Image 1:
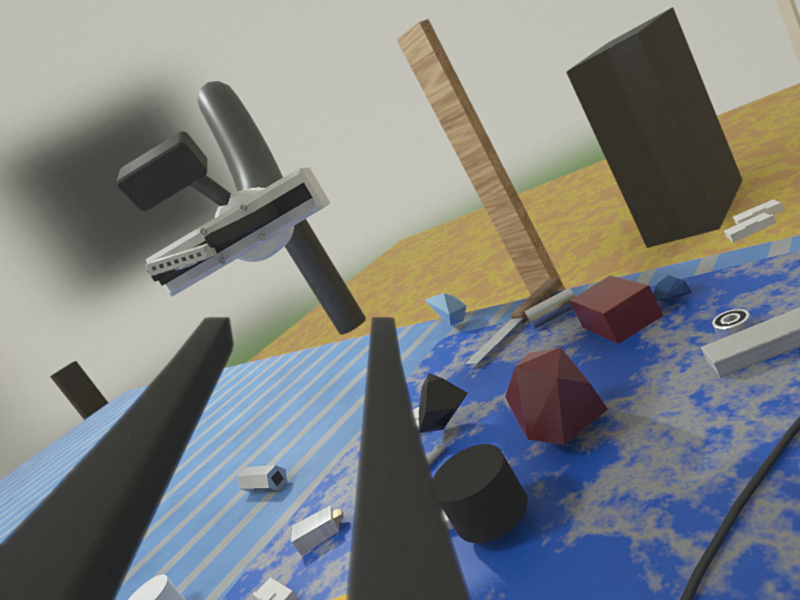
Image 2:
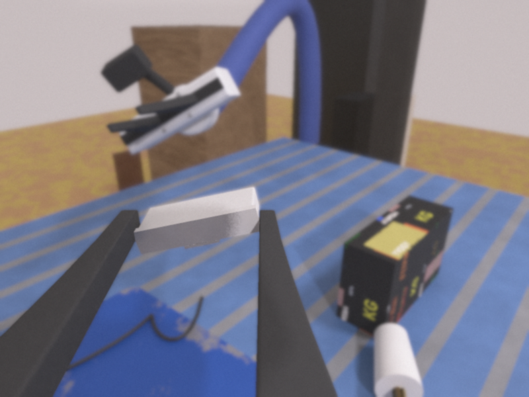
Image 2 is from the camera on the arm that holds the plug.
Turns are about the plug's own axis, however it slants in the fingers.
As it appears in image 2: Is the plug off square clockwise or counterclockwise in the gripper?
counterclockwise
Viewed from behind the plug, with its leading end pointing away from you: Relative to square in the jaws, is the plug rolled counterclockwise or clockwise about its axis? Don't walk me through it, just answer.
counterclockwise
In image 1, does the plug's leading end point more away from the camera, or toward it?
toward
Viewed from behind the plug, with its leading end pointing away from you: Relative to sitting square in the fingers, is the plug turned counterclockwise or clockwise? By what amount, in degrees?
counterclockwise, 12.8 degrees
